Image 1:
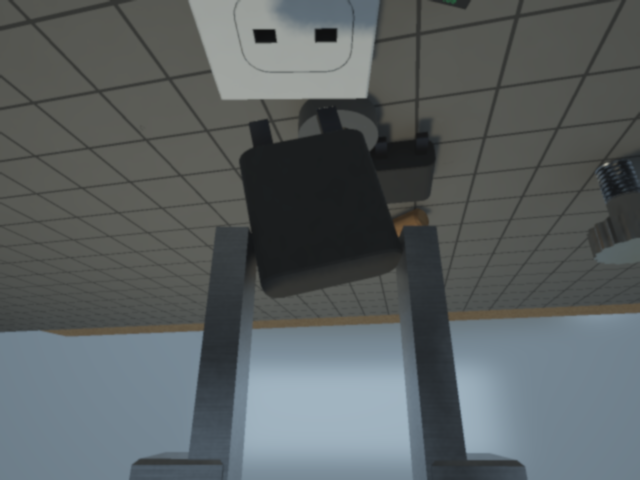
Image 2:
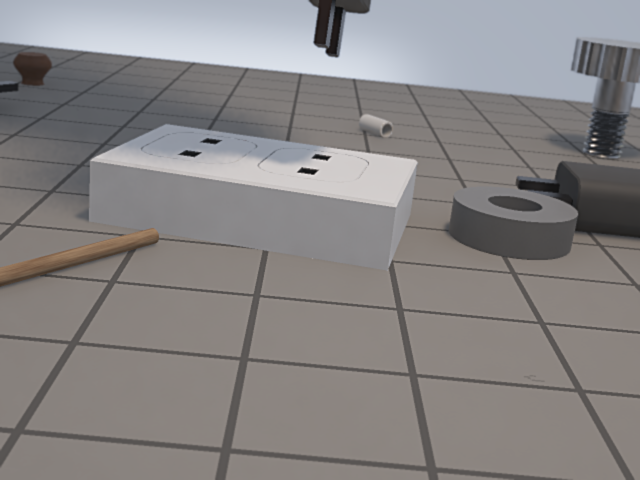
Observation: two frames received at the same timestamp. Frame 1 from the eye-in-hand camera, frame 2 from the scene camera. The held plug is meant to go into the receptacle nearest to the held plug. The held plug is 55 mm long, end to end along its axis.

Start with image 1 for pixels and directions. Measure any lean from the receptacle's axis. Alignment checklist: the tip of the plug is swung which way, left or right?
left
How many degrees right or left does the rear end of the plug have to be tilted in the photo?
13° left.
